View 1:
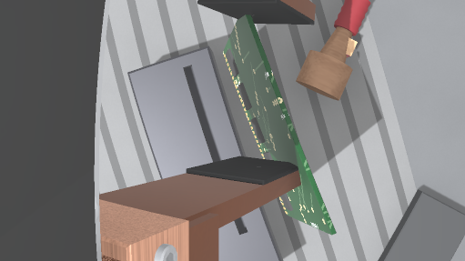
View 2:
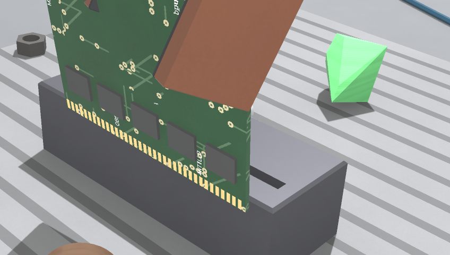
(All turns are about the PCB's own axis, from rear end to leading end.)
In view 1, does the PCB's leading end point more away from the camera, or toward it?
away
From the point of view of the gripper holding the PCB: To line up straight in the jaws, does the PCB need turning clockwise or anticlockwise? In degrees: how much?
24° clockwise
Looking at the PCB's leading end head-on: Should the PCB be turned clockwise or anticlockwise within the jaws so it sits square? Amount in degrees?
24° anticlockwise
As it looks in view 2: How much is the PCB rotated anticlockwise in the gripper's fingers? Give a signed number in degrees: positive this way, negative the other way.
24
